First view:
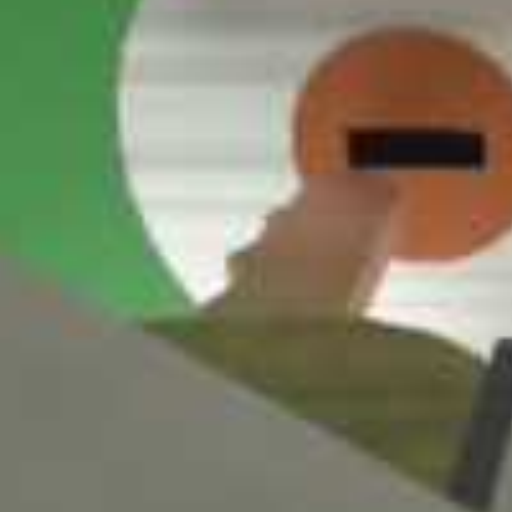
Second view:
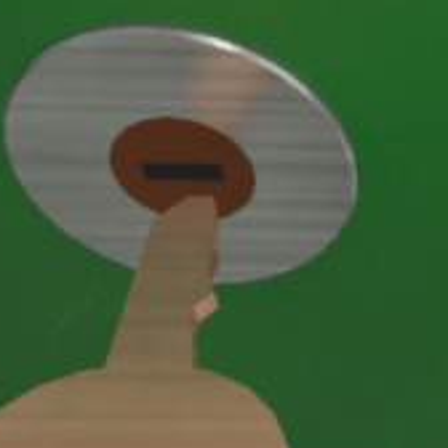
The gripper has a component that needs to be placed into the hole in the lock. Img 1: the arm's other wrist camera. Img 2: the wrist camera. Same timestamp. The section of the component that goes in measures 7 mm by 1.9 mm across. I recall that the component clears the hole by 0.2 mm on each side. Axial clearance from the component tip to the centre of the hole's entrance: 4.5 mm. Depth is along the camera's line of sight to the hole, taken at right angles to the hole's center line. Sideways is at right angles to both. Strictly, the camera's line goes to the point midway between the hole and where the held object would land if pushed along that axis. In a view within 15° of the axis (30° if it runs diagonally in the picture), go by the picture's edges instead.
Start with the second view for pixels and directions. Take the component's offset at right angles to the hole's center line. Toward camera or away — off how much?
1 mm toward the camera.
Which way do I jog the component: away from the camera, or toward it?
away
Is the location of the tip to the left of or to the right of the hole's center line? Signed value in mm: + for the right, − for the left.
2
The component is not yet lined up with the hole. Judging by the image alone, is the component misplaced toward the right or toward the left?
Toward the right
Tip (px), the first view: (346, 185)
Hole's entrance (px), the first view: (416, 148)
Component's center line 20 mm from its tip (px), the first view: (255, 351)
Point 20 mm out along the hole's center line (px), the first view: (340, 300)
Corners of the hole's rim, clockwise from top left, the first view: (343, 127), (484, 129), (487, 168), (347, 167)
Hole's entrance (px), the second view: (183, 171)
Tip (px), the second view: (203, 203)
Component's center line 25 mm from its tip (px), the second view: (135, 438)
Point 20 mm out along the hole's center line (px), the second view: (129, 341)
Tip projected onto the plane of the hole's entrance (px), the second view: (213, 168)
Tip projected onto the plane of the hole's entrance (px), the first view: (363, 155)
